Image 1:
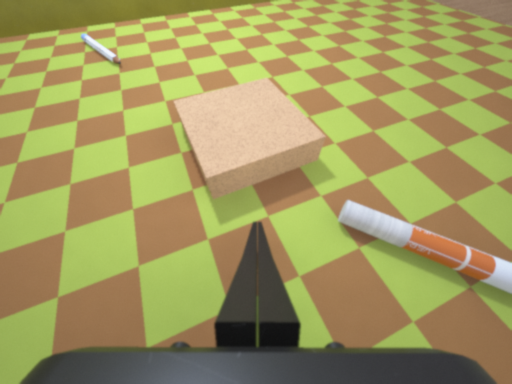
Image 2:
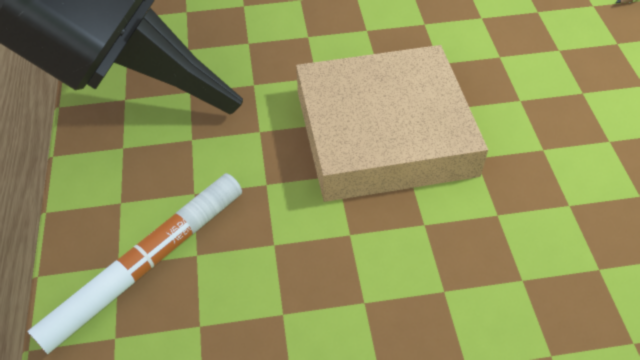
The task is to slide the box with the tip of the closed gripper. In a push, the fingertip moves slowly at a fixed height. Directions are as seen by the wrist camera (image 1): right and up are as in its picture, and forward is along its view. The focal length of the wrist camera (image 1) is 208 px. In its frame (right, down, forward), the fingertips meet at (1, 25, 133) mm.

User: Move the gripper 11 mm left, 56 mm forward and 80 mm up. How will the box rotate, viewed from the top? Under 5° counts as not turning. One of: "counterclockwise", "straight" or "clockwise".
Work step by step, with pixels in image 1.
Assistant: The push goes from (257, 231) to (245, 132).
In image 1, it goes mostly up.
The center of mass is at (244, 129).
The push's line passes through the center of mass.
Pushing up, through the center of mass, slides it with almost no turn.
Answer: straight

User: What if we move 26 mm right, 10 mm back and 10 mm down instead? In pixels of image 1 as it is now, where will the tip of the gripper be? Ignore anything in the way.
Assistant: (302, 251)

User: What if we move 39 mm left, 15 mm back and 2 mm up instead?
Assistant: (189, 232)

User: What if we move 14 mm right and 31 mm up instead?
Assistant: (279, 182)
